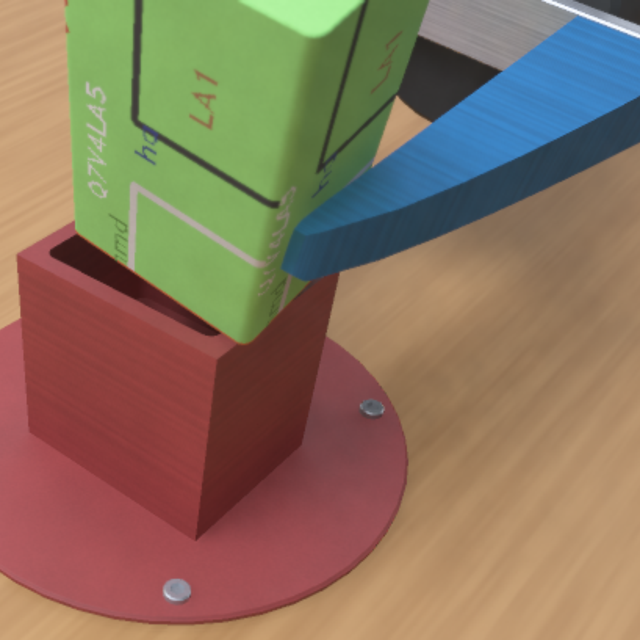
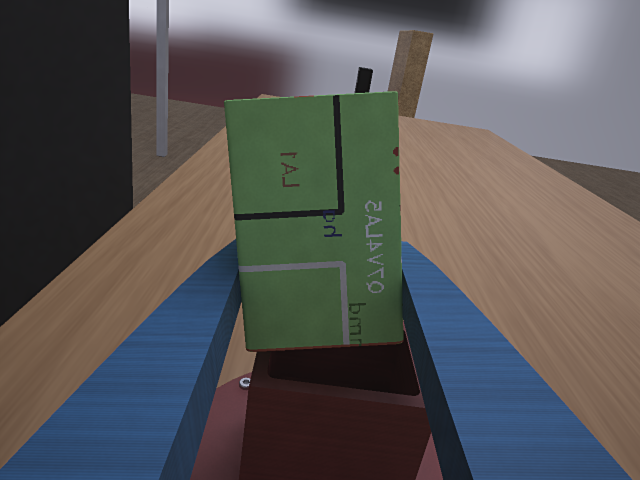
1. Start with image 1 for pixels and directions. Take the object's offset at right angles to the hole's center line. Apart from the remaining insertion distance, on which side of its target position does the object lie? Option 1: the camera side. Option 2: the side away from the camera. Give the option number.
1
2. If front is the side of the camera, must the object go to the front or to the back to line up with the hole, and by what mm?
To the back, 4.7 mm.
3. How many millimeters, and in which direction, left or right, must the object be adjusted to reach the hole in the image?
6.8 mm, left
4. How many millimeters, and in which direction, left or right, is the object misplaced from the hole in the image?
6.8 mm, right
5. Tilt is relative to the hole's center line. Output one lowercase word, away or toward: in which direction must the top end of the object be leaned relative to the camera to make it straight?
away
